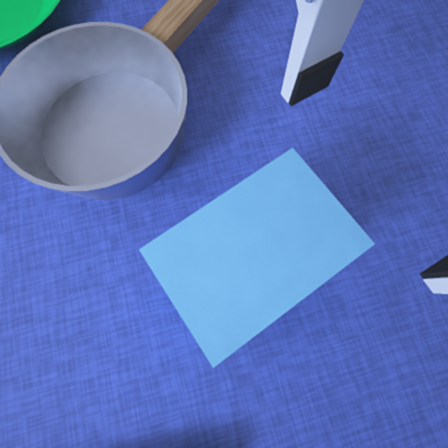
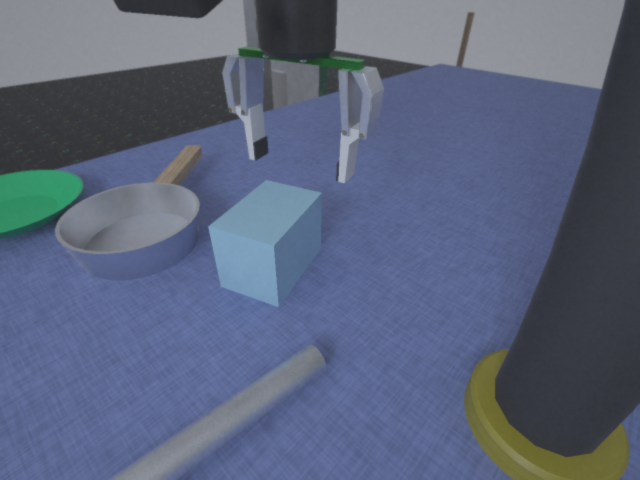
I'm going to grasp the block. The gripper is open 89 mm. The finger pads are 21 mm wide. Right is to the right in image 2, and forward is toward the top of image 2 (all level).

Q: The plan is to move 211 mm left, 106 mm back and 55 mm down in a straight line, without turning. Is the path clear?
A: No.
